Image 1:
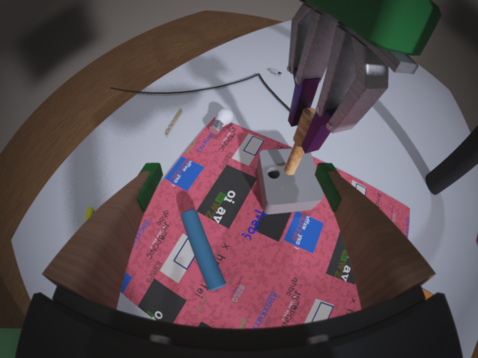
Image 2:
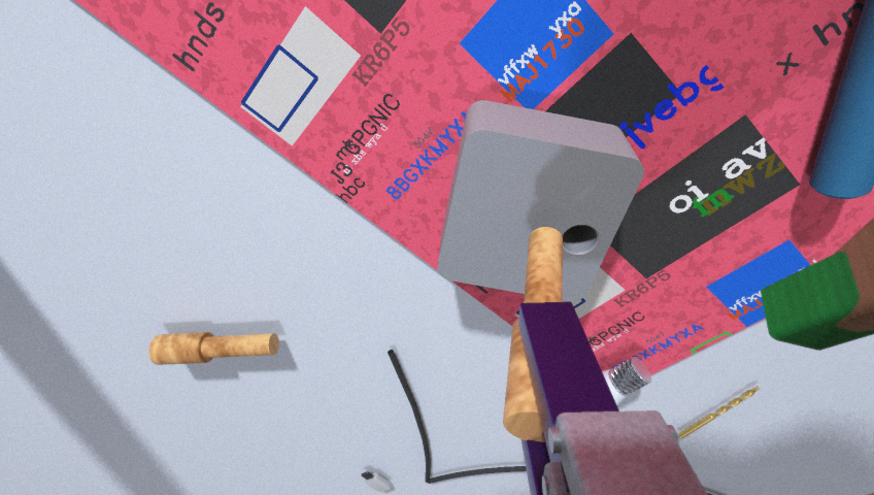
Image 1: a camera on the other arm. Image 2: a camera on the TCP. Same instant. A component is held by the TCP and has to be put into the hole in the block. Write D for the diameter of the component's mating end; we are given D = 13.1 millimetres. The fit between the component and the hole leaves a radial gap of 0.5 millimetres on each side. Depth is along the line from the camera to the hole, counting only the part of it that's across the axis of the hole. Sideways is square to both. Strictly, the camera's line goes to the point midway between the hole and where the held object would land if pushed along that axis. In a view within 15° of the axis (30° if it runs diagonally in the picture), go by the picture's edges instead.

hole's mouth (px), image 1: [273, 173]
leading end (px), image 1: [289, 170]
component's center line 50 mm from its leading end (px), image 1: [303, 137]
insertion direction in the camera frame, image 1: [-0.01, 0.48, 0.88]
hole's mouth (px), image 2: [579, 240]
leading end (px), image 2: [545, 239]
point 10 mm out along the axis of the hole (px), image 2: [583, 254]
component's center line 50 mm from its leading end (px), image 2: [540, 343]
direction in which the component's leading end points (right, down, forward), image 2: [0.20, -0.68, 0.71]
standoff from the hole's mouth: 9 mm
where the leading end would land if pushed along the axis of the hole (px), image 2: [543, 226]
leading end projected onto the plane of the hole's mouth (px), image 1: [287, 174]
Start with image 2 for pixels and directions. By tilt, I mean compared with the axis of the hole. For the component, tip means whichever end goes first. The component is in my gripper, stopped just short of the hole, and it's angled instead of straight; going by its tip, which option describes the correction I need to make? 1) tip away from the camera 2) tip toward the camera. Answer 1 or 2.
1
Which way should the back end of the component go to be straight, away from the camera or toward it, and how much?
Toward the camera, 5 degrees.
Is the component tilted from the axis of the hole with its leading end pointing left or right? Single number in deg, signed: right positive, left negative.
9
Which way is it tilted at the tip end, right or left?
right
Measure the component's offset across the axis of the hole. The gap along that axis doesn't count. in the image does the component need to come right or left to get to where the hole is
right
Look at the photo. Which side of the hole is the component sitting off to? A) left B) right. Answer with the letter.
A
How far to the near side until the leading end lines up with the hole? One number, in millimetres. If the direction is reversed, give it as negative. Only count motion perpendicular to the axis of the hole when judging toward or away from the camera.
-11
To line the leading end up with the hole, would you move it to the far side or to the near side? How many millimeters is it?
far side, 11 mm
